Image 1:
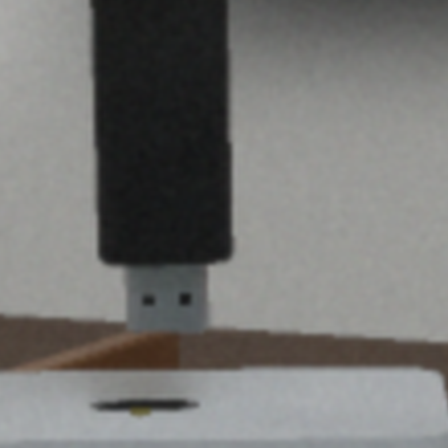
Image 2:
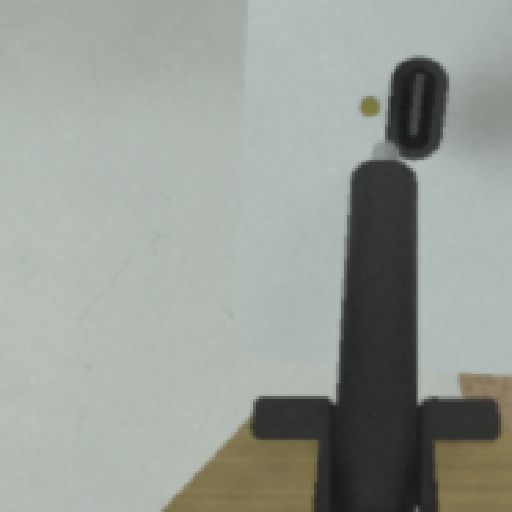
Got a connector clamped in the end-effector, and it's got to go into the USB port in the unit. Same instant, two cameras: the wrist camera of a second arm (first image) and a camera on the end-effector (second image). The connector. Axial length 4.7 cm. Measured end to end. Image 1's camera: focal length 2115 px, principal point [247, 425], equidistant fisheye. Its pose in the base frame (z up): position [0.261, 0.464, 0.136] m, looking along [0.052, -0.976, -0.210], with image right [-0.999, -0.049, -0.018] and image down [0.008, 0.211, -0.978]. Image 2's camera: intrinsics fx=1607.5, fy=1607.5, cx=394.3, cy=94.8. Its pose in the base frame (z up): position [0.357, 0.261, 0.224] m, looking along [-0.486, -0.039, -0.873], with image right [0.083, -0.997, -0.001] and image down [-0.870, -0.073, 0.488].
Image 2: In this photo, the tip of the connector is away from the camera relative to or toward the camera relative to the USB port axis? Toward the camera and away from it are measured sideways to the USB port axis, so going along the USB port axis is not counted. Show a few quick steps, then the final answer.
Image 2: leading end at [384, 179], USB port at [416, 109]
Image 1: leading end at [168, 330], USB port at [145, 405]
Let g be the gap along the axis, d the offset away from image 2's camera, and s the offset to the right in image 2
s ≈ -3.0 mm
In image 2 it looks 6.2 mm out along the axis: 0.5 g + 0.87 d + 0.02 s = 6.2
In image 1 it looks 7.5 mm out along the axis: 0.98 g + 0.2 s = 7.5
Solving: g = 8.3 mm, d = 2.4 mm
So: Away
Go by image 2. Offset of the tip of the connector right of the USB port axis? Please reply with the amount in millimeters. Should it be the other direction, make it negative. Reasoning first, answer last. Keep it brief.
Leading end at [384, 179], USB port at [416, 109]
Gap along the axis ≈ 8.2 mm
Pushed straight in, it lands at [385, 132]
Its miss has a component of 31.5 px left
Scale that way ≈ 10.59 px/mm
Offset = 31.5 / 10.59 = 3.0 mm
So: -3.0
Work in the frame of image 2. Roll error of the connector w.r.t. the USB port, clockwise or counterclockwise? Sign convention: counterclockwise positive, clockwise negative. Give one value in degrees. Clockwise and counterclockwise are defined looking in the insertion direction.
4
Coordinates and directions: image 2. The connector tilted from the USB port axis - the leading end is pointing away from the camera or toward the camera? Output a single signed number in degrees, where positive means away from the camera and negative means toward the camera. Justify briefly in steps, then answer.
If it were straight, the connector would be seen about 32° from end-on
It's seen about 32° from end-on
Its back end leans 32 - 32 = 0°
So: 0
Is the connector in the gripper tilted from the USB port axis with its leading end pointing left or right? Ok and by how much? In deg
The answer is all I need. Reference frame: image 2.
1° right
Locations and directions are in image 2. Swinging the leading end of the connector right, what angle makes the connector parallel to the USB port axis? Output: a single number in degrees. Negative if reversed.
-1
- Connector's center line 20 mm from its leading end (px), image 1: [162, 131]
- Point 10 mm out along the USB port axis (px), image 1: [142, 309]
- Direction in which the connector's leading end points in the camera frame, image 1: [0.02, 0.98, 0.22]
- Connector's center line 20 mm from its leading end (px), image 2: [380, 312]
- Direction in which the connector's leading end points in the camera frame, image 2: [0.01, -0.49, 0.87]
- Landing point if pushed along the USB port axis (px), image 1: [170, 410]
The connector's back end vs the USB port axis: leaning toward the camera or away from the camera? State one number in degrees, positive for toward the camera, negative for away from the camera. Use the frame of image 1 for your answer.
1
